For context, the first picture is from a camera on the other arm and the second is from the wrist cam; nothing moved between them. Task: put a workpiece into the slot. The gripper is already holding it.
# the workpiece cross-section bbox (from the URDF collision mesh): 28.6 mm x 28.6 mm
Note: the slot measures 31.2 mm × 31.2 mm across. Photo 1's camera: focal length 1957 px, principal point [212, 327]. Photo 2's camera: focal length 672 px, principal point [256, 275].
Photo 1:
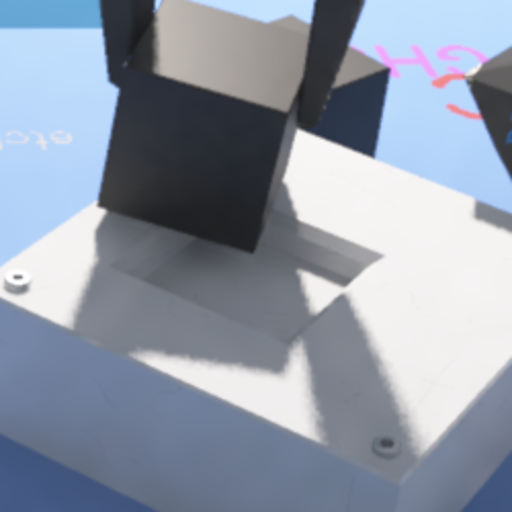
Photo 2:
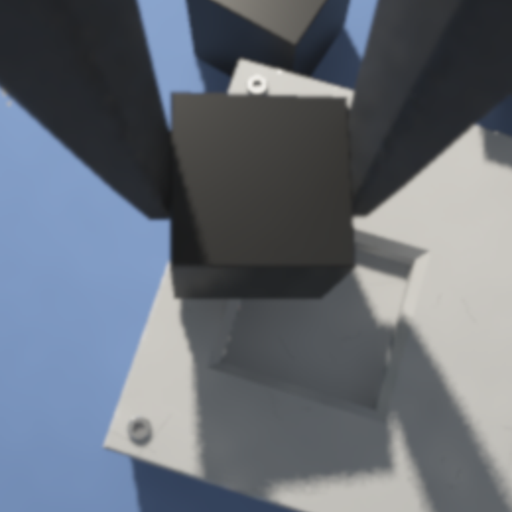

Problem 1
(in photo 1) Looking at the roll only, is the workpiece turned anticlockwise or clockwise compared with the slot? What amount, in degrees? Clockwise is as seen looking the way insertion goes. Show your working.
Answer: Across its lower end, its midline runs from [117, 167] to [270, 213]
Matched to the slot, that would run from [128, 156] to [261, 225]
So it's rolled about 18° anticlockwise
=> 18° anticlockwise
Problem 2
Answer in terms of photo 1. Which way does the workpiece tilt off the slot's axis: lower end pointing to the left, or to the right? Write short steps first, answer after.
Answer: Lower end at [193, 190]
20 mm back along its center line: [215, 95]
If it were straight, that would be at [206, 91]
The difference has a component of 9.6 px to the right
At about 5.78 px/mm, that's 9.6 / 5.78 = 1.7 mm
Its rear end leans asin(1.7 / 20) = 5° that way, so its lower end points to the left
=> Left
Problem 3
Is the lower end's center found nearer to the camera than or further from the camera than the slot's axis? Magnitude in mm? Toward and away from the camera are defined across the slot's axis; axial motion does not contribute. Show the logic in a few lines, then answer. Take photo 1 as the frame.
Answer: Photo 1: lower end at [193, 190], slot at [250, 260]
Photo 2: lower end at [247, 228], slot at [320, 307]
Let g be the gap along the axis, d the offset away from photo 1's camera, and s the offset to the right in photo 1
s ≈ -11.5 mm
In photo 1 it looks 10.9 mm out along the axis: 0.85 g + 0.53 d + 0.01 s = 10.9
In photo 2 it looks 7.2 mm out along the axis: 0.21 g + 0.77 d + 0.6 s = 7.2
Solving: g = 1.9 mm, d = 17.8 mm
=> 17.8 mm further
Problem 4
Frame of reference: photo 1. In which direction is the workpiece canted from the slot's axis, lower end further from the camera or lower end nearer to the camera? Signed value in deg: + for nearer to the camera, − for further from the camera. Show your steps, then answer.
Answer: If it were straight, the workpiece would be seen about 60° from end-on
It's seen about 57° from end-on
Its rear end leans 60 - 57 = 3° nearer to the camera, so its lower end points further from the camera
=> -3
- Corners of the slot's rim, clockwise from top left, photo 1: [124, 265], [220, 193], [372, 256], [284, 334]
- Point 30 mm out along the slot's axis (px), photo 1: [273, 106]
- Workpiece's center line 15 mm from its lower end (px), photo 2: [254, 205]
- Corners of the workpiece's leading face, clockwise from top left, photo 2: [175, 159], [316, 161], [321, 299], [174, 299]
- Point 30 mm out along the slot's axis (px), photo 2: [340, 270]
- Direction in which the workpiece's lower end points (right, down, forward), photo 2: [-0.09, 0.21, 0.97]
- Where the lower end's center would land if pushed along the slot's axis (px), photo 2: [247, 231]
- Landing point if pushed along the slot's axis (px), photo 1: [192, 199]
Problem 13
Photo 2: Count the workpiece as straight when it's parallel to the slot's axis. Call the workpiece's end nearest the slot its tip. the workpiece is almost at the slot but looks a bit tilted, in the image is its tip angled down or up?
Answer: its tip is angled up.
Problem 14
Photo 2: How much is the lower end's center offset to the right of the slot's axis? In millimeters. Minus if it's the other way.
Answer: -14.4
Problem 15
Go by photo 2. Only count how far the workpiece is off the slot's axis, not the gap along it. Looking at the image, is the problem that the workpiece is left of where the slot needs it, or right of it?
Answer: It's left of it.
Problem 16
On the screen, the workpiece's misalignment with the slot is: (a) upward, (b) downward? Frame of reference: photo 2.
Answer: (a) upward
